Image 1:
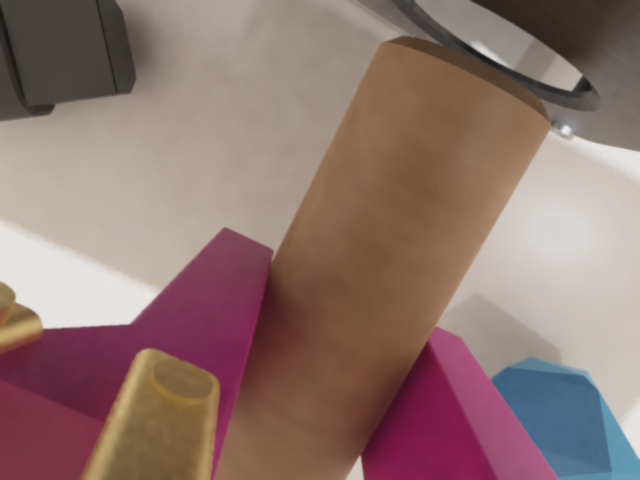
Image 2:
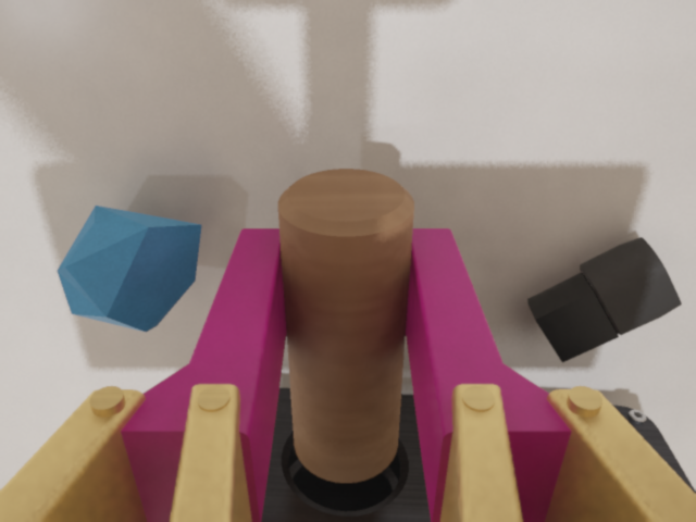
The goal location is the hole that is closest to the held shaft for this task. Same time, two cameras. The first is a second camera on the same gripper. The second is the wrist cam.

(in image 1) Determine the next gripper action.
Tilt the held shaft's rear end 4° to the left, pivoting on its leading end. Shift the held shaft 1.8 mm nearer to the camera. Then guide it straight in.
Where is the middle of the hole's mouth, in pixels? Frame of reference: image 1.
(488, 48)
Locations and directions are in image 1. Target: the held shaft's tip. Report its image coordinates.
(469, 74)
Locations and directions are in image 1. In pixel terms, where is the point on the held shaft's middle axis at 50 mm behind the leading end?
(316, 358)
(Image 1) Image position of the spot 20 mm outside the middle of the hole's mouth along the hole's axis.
(410, 171)
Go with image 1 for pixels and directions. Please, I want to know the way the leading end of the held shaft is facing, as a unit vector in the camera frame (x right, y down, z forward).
[0.44, -0.87, -0.21]
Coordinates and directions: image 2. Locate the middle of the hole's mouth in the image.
(345, 459)
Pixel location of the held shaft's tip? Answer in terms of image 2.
(346, 443)
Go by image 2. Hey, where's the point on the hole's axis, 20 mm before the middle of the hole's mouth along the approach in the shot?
(351, 404)
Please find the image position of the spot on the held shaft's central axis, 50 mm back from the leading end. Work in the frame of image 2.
(346, 290)
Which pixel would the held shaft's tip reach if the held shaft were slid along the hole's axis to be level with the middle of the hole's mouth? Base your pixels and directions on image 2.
(345, 453)
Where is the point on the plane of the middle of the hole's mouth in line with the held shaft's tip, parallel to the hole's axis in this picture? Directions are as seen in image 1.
(485, 49)
